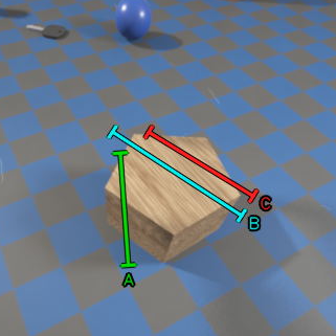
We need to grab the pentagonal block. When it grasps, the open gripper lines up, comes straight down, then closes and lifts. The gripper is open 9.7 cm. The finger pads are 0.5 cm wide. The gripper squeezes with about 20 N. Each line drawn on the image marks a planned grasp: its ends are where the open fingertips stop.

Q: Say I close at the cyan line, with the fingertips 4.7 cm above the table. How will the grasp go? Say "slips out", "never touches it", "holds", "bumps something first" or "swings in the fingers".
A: never touches it
